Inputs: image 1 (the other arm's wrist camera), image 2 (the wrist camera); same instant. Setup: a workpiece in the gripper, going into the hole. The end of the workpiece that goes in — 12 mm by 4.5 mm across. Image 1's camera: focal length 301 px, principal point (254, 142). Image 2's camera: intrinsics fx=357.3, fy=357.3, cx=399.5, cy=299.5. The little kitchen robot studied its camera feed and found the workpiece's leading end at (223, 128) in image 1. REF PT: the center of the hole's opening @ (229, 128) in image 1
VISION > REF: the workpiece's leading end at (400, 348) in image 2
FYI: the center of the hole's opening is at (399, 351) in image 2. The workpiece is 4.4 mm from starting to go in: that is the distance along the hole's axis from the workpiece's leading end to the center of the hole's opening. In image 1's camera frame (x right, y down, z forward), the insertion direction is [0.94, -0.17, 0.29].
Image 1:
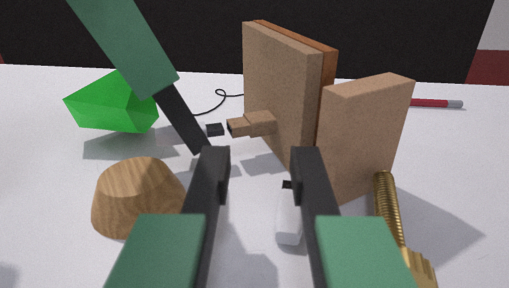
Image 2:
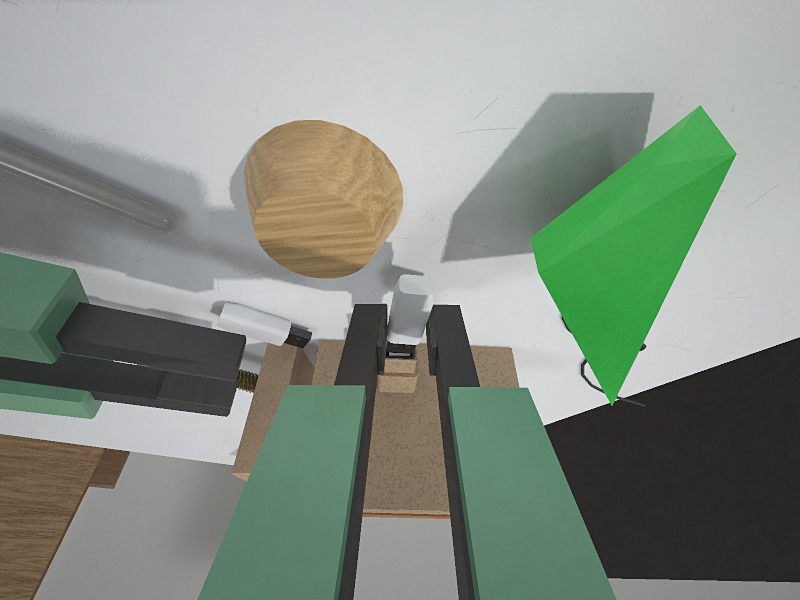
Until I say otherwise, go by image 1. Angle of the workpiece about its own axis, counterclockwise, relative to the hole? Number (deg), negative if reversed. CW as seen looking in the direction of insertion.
0
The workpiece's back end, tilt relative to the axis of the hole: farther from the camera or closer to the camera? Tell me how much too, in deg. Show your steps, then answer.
If it were straight, the workpiece would be seen about 78° from end-on
It's seen about 82° from end-on
Its back end leans 82 - 78 = 4° farther from the camera, so its tip points closer to the camera
Answer: 4° farther
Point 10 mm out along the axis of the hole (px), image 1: (215, 130)
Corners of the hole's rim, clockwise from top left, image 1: (226, 121), (231, 129), (231, 135), (227, 127)
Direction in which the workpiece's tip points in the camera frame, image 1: [0.96, -0.14, 0.24]
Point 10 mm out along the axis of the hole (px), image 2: (400, 340)
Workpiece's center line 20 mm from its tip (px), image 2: (406, 323)
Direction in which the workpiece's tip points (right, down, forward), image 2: [-0.13, 0.60, 0.79]
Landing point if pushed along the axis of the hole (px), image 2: (399, 353)
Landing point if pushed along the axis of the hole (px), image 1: (229, 127)
